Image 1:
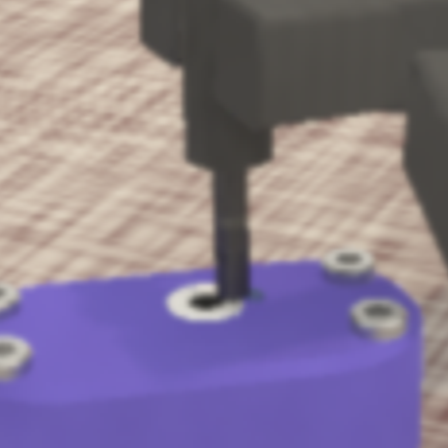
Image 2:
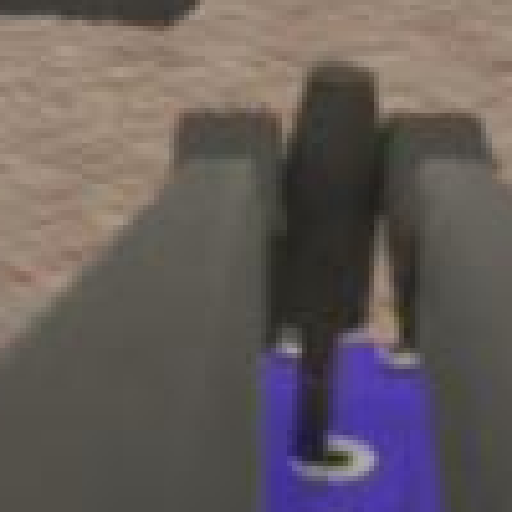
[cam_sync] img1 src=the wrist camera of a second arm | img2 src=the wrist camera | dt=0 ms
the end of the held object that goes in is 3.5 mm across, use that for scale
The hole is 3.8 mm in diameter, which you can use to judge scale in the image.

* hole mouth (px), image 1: (206, 302)
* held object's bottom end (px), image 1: (233, 297)
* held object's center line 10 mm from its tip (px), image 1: (230, 197)
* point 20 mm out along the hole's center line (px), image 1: (201, 104)
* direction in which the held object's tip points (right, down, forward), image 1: [0.01, 0.96, 0.28]
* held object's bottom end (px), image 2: (308, 459)
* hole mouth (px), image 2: (332, 459)
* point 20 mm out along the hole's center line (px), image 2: (337, 249)
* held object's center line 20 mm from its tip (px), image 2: (326, 248)
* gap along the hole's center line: 1.0 mm
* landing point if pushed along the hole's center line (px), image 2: (308, 470)
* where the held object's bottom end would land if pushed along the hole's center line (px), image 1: (233, 307)
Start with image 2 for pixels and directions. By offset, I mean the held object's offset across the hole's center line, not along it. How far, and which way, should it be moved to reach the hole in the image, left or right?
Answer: 2.1 mm right
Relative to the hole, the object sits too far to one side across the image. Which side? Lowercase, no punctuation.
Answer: left
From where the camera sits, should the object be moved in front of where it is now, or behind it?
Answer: behind
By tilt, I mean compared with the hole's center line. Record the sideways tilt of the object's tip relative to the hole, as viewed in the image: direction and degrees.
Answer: Left, 3°
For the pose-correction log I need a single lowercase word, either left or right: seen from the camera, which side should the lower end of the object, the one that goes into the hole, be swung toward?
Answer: right
